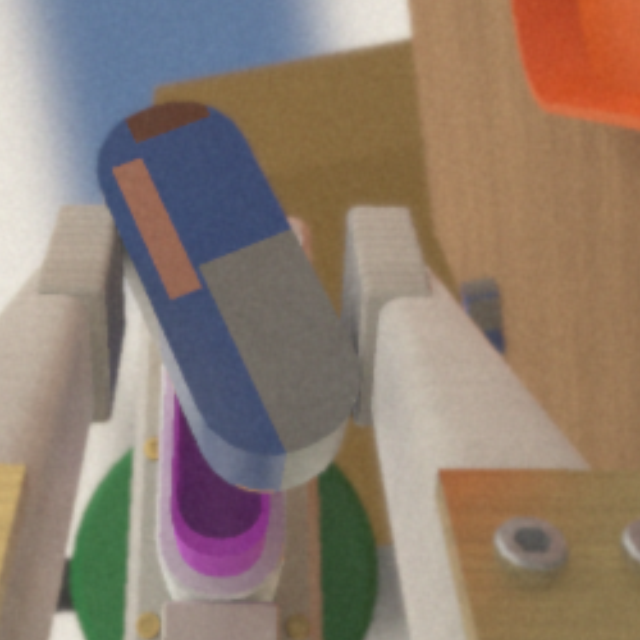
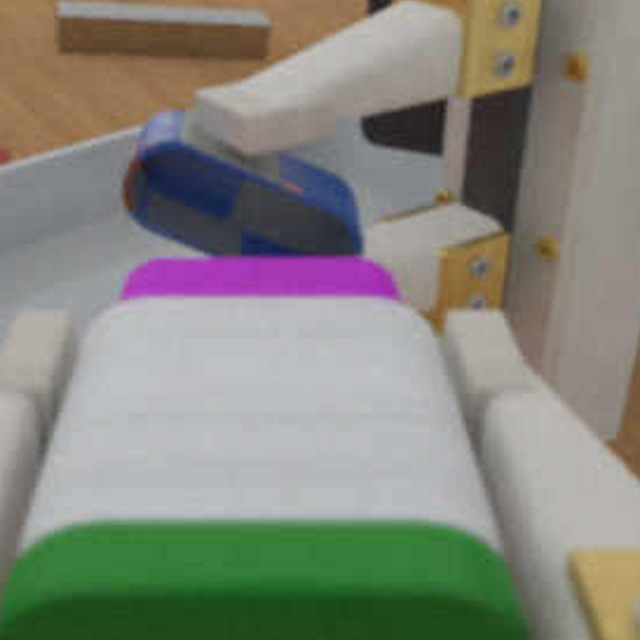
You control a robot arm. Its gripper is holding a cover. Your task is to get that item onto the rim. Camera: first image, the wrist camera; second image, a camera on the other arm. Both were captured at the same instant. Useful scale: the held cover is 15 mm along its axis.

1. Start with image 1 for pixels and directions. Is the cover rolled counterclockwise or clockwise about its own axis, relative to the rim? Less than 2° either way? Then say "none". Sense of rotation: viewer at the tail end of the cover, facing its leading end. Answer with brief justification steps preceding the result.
Across its leading end, its midline runs from (156,349) to (288,294)
Matched to the rim, that would run from (150,321) to (295,322)
So it's rolled about 24° counterclockwise
Answer: Counterclockwise
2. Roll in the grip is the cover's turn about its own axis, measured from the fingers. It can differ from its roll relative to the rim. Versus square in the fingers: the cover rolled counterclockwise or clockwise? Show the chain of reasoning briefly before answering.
Across its leading end, its midline runs from (156,349) to (288,294)
Square in the fingers, that would run from (150,321) to (295,322)
So it's rolled about 24° counterclockwise
Answer: Counterclockwise
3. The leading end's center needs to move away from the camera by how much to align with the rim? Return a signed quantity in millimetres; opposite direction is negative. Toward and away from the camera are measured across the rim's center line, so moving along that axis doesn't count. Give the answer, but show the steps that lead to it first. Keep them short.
Image 1: leading end at (223,321), rim at (221,414)
Image 2: leading end at (244,221), rim at (260,300)
Let g be the gap along the axis, d the offset away from image 1's camera, and s the offset to the right in image 1
s ≈ 0.4 mm
In image 1 it looks 10.1 mm out along the axis: 0.29 g + 0.96 d = 10.1
In image 2 it looks 12.3 mm out along the axis: 0.47 g + 0.02 d - 0.88 s = 12.3
Solving: g = 26.8 mm, d = 2.4 mm
Answer: -2.4
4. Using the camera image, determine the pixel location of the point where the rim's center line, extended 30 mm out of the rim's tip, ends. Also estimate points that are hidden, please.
(219,331)
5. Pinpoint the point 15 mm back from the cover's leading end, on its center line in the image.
(222,265)
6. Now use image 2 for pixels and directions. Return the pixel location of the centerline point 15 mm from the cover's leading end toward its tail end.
(246,185)
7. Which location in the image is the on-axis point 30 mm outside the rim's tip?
(260,211)
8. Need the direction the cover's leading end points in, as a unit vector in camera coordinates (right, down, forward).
[0.00, 0.50, -0.87]
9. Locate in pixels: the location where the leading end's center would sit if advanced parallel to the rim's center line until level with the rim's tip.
(242,302)
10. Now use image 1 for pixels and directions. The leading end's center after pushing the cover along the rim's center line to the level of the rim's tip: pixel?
(223,397)
